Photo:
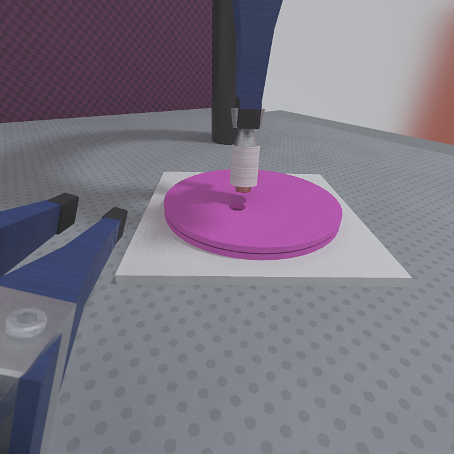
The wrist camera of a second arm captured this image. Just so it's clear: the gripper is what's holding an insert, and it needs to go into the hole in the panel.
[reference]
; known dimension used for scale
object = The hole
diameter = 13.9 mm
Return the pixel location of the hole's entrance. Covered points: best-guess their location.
[237, 206]

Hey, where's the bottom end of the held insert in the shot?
[243, 191]

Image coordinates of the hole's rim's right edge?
[245, 207]

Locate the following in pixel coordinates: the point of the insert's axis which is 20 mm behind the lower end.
[244, 167]

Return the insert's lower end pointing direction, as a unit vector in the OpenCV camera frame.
[-0.03, 0.93, 0.36]

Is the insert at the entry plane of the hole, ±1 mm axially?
No

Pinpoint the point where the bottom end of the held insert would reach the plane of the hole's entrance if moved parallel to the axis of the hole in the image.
[242, 200]

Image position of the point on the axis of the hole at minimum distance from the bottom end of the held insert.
[237, 196]

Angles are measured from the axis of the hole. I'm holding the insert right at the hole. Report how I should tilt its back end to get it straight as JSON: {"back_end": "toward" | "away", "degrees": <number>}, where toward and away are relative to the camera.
{"back_end": "toward", "degrees": 10}

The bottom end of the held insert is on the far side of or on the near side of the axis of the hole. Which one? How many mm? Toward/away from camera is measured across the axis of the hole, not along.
Far side, 12 mm

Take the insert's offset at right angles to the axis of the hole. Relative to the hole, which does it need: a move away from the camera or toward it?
toward
